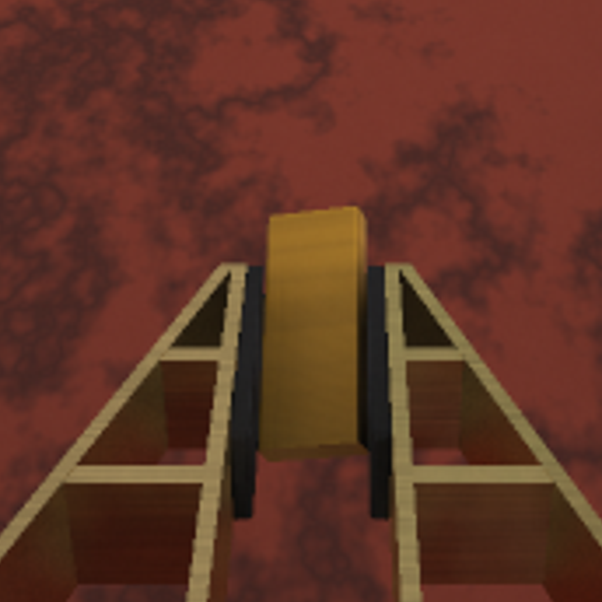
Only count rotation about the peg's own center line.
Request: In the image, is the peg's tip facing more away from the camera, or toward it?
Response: Away

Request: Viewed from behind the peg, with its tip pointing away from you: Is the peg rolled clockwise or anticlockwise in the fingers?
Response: Anticlockwise
